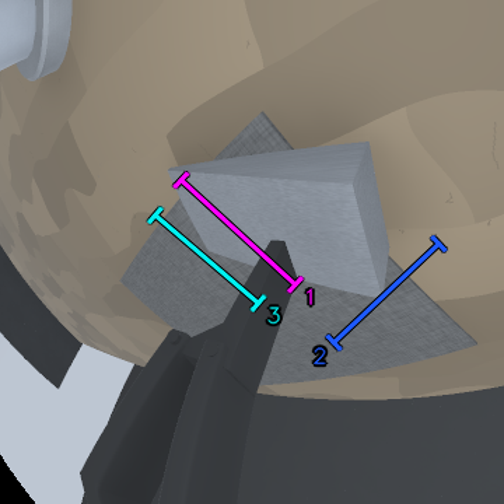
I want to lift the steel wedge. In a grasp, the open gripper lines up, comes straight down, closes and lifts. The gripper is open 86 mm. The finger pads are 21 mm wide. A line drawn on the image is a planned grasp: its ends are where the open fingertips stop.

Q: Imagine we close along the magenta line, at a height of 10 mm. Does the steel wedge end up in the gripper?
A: No.
